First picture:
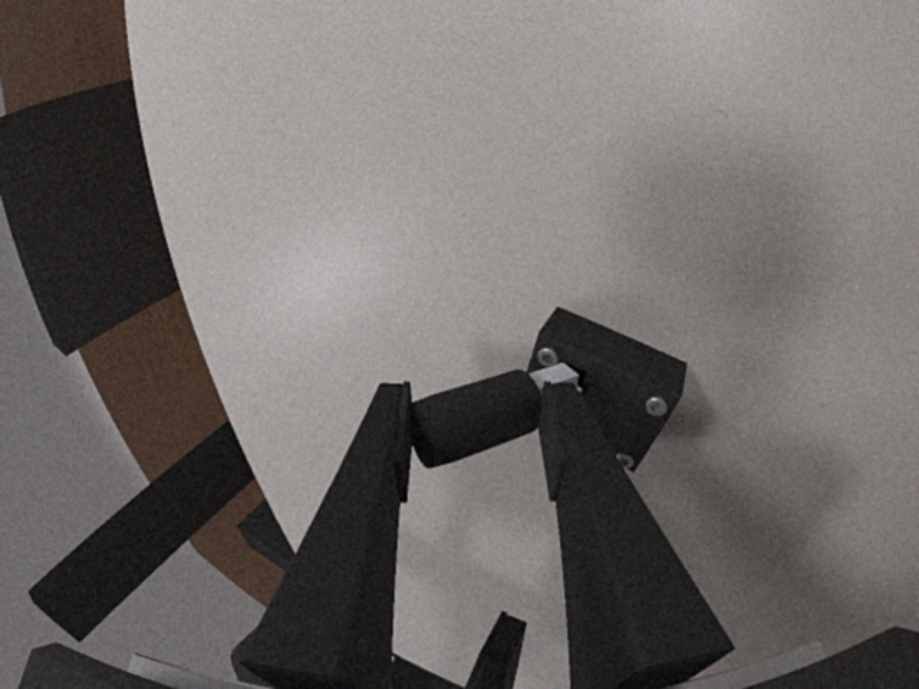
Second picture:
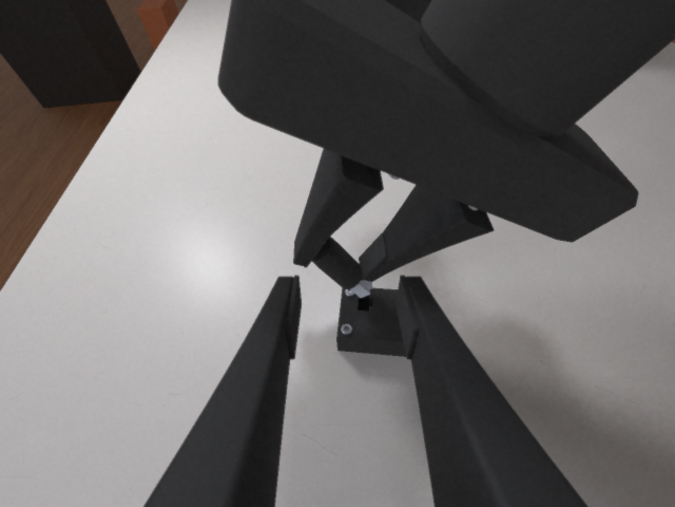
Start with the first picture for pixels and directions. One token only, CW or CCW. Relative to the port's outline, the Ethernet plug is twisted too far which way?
CCW
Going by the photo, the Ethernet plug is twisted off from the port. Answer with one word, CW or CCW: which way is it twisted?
CCW
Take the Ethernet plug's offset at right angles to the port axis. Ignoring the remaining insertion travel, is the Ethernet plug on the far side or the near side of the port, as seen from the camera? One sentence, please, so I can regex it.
It is on the near side.
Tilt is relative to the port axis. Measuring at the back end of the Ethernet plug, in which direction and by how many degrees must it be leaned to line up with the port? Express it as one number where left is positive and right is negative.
-32°
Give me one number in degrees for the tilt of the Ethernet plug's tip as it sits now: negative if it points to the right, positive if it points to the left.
-32°
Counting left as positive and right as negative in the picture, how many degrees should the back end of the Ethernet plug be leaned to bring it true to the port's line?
-32°
